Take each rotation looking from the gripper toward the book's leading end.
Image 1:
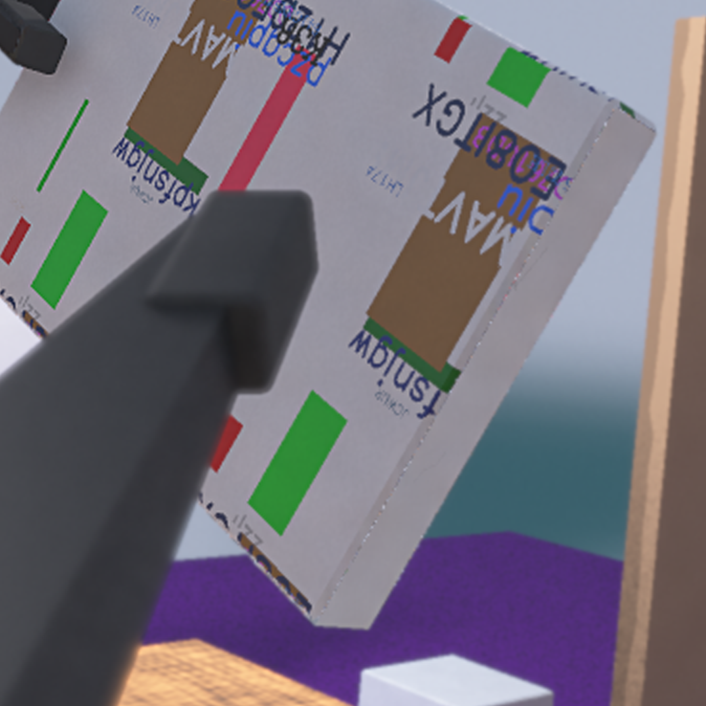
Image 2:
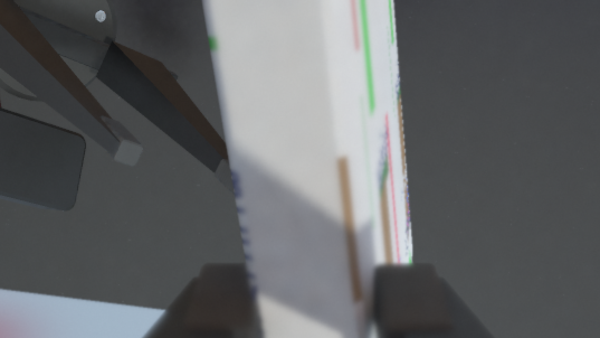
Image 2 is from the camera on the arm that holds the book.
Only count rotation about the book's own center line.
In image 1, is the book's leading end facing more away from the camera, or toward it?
Toward

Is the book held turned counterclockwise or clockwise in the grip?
Counterclockwise

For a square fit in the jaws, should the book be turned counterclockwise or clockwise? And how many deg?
Clockwise, 6.9°
